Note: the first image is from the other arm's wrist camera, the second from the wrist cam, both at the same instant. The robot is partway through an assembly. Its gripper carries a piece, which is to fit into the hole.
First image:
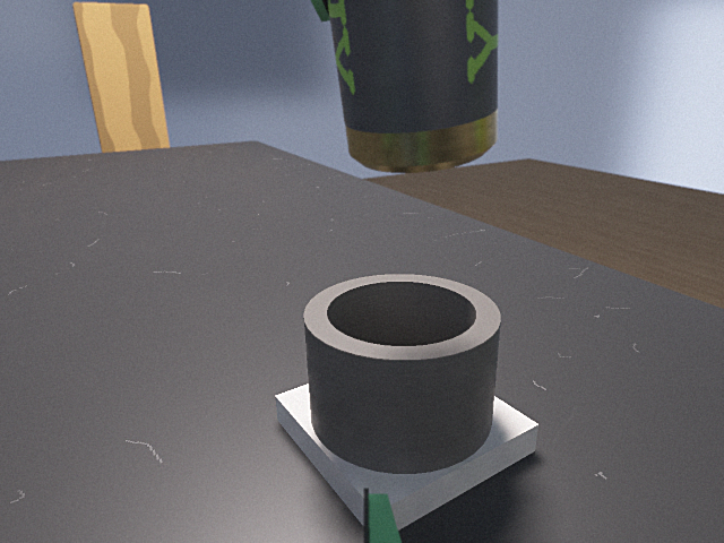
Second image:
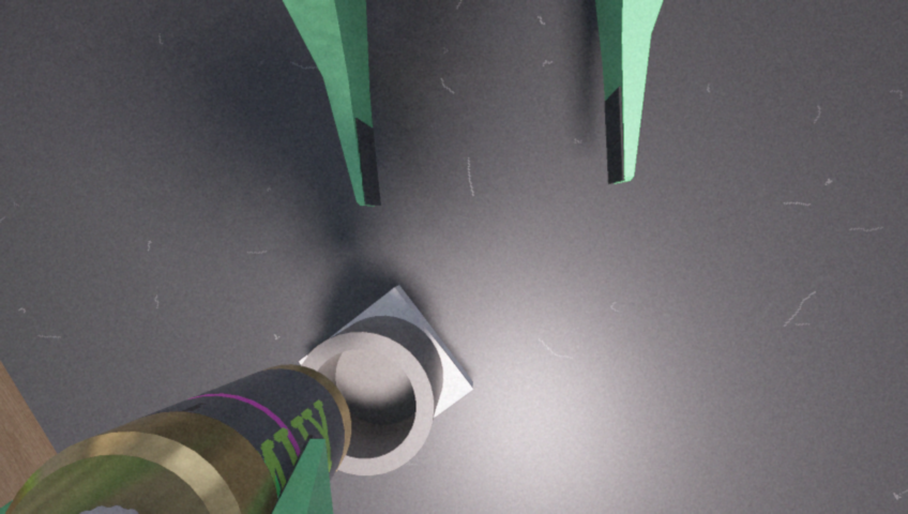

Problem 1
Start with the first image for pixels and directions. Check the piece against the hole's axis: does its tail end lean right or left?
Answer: Left
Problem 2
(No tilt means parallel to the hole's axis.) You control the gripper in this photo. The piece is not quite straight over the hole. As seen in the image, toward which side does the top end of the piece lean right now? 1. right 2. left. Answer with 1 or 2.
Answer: 2
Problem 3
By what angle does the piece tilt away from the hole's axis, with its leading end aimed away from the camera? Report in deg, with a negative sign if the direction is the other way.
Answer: +8
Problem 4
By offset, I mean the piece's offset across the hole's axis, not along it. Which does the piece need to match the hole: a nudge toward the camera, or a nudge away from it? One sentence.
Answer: It needs a nudge away from the camera.
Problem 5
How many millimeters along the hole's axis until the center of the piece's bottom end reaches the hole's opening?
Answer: 42.9 mm
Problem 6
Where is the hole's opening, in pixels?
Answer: (400, 309)
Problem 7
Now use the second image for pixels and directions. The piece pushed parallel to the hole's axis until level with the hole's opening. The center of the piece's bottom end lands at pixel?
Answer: (348, 372)
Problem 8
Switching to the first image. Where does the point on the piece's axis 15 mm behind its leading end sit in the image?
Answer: (417, 78)
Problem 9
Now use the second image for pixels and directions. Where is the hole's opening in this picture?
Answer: (361, 404)
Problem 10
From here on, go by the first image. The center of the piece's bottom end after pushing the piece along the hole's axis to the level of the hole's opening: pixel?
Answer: (418, 329)
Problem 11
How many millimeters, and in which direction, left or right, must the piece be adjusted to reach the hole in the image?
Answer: 4.5 mm, left
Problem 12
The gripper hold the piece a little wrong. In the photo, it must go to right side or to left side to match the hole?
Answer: Left side
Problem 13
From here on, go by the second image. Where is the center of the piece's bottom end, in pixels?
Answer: (290, 426)
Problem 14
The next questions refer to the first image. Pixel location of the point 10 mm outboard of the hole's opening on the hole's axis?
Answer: (401, 274)
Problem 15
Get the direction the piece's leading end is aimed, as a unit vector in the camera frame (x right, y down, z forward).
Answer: [0.12, 0.87, 0.48]
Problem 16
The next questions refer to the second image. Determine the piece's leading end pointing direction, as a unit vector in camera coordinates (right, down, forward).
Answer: [0.00, 0.09, 1.00]
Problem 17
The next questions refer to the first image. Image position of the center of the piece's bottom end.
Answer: (422, 152)
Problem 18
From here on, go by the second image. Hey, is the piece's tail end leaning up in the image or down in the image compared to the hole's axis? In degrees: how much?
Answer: 8° up
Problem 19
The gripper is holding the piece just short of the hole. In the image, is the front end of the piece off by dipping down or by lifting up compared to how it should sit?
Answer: down
